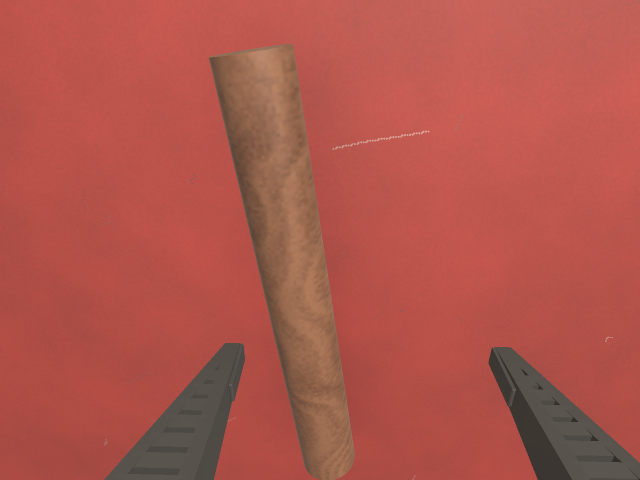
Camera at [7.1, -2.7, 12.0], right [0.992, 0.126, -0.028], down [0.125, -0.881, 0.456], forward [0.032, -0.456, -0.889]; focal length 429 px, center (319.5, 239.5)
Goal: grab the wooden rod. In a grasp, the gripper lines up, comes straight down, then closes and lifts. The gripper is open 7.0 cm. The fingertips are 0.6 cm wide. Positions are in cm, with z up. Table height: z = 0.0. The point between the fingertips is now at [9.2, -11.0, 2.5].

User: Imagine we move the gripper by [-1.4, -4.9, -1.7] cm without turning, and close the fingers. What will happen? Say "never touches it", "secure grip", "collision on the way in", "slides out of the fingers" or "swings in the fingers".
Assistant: secure grip

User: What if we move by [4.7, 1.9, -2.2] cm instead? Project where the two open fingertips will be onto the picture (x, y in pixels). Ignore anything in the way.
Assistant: [406, 274] and [631, 276]
